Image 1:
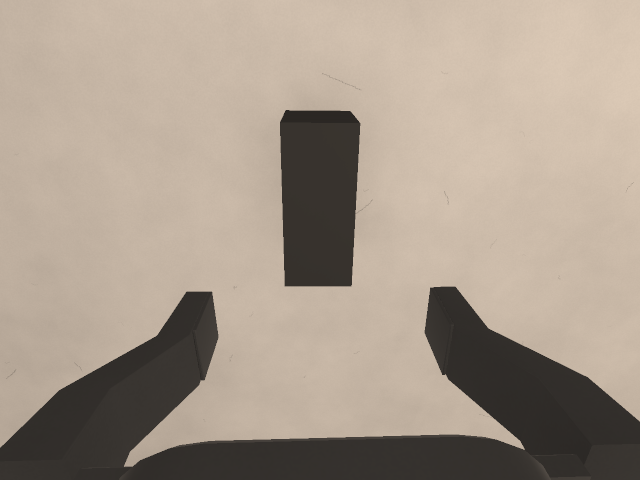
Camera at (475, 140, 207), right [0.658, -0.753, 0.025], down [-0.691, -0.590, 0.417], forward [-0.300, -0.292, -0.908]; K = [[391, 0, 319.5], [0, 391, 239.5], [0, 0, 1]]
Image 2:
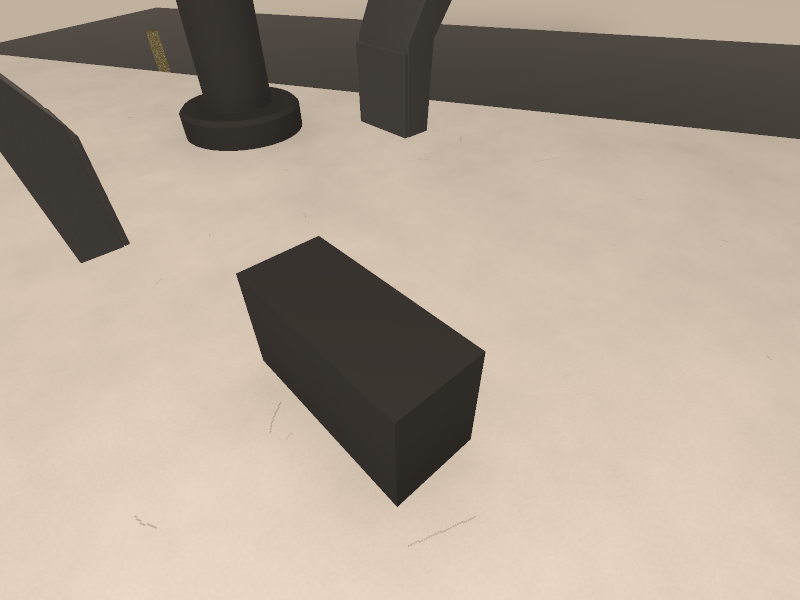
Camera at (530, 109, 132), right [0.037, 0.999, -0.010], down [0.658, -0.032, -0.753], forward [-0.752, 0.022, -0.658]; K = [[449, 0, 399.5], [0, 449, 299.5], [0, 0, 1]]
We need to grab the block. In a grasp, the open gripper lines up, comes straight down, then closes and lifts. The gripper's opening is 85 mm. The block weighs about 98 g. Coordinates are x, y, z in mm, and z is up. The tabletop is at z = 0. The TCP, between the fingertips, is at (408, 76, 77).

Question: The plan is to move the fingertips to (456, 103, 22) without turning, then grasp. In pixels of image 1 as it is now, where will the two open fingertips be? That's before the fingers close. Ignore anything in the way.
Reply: (251, 149) and (431, 147)

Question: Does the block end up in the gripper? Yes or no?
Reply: Yes

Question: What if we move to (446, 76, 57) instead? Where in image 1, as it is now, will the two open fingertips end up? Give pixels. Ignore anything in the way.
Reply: (278, 228) and (481, 225)

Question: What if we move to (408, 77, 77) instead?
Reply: (212, 312) and (424, 308)

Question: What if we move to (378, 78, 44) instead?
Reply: (190, 312) and (360, 308)

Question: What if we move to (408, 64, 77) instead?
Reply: (240, 330) and (446, 326)
